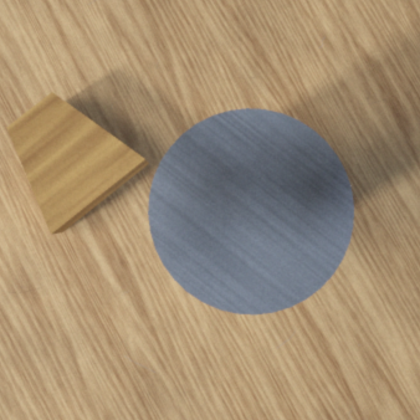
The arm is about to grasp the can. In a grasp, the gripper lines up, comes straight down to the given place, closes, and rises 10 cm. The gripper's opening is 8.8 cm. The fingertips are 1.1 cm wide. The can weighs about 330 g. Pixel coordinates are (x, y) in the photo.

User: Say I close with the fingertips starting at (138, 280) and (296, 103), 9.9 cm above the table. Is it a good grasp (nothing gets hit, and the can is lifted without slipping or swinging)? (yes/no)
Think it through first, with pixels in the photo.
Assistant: Way in: clear.
The fingers overlap it by 2.3 cm from their tips.
Width at the pads: 6.3 cm
Once gripped, the pads press on it about 10° from head-on.
Weight: about 330 g
Center of mass: (235, 210), 1.2 cm horizontally from the middle of where it's gripped
The pads can hold that.
Answer: yes
